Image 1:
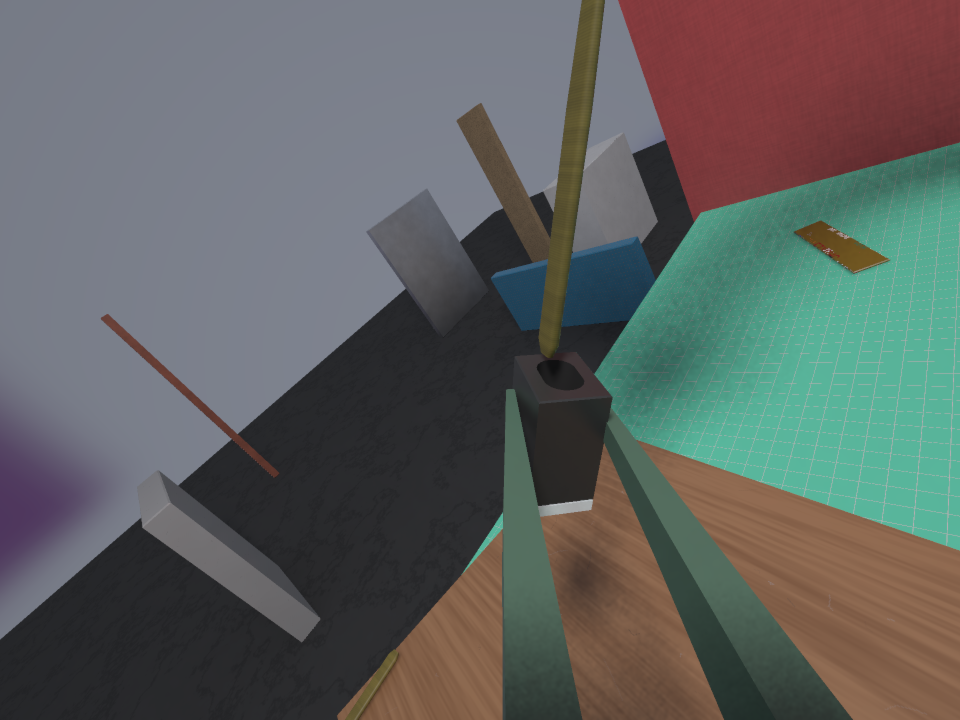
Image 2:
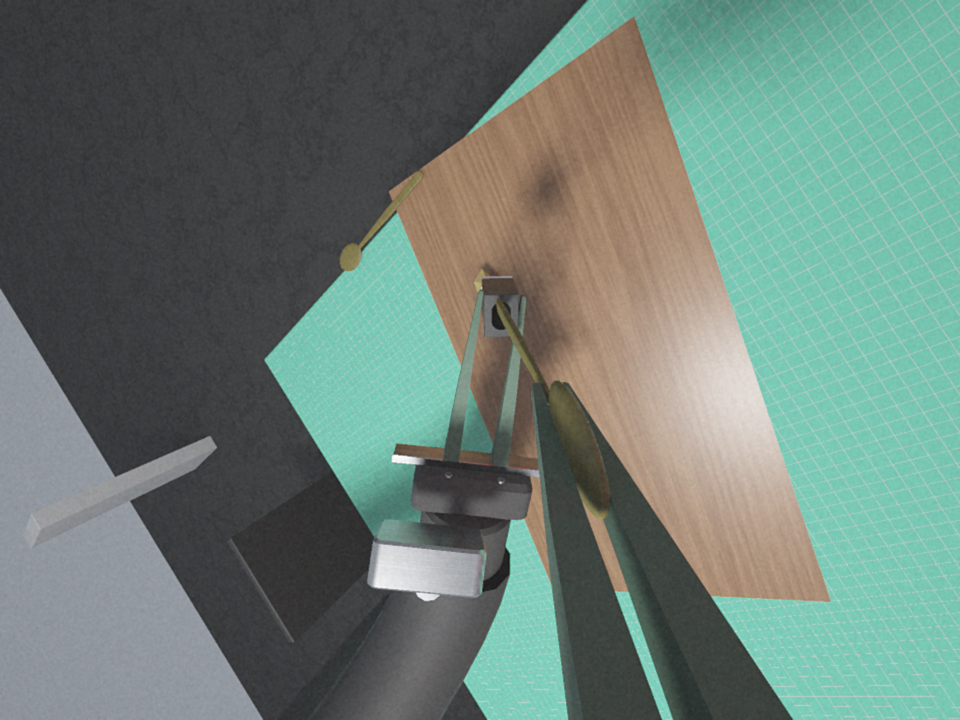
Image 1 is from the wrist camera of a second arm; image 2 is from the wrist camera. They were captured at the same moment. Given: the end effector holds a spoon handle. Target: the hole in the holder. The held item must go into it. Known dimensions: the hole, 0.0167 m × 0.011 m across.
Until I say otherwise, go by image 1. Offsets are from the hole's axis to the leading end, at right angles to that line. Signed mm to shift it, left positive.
-4.2 mm
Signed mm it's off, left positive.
4.2 mm
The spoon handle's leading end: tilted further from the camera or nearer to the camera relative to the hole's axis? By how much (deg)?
5° nearer
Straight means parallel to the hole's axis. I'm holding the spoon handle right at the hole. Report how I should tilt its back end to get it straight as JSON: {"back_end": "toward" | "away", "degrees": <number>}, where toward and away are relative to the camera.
{"back_end": "toward", "degrees": 5}
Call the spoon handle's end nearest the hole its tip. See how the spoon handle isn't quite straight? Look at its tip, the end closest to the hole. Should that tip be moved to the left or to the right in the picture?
Right
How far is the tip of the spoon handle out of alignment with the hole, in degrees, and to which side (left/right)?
2 degrees, left
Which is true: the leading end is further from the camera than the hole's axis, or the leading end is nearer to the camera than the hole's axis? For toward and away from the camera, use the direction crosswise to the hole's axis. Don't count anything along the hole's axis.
further
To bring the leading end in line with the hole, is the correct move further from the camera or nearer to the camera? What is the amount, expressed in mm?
6.3 mm nearer
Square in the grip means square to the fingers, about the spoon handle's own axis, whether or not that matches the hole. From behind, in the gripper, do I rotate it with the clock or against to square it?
with
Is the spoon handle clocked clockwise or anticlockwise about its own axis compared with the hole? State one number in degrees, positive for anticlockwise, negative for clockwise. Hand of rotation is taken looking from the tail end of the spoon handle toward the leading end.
+9
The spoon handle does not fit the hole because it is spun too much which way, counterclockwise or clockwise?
counterclockwise
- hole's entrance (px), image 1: [559, 374]
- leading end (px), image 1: [546, 354]
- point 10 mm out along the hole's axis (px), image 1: [563, 341]
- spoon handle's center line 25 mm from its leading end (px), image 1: [558, 267]
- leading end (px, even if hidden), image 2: [498, 304]
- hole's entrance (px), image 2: [501, 316]
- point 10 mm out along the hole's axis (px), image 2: [502, 322]
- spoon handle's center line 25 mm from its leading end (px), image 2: [505, 316]
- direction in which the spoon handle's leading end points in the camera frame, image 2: [-0.09, -0.35, 0.93]
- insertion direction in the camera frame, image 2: [-0.03, -0.42, 0.91]
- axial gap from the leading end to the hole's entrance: 2.3 mm
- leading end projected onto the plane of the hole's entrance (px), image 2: [498, 303]
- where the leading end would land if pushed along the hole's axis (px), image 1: [545, 361]
